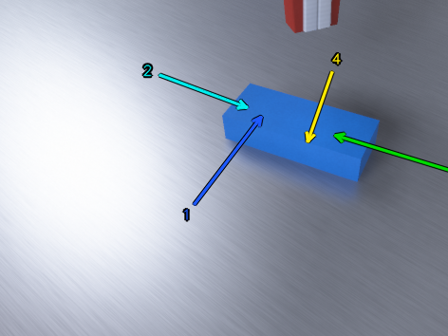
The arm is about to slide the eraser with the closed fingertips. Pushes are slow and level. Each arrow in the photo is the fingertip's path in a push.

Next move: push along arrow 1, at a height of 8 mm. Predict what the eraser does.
It slides, and turns clockwise by about 35° (seen from above).
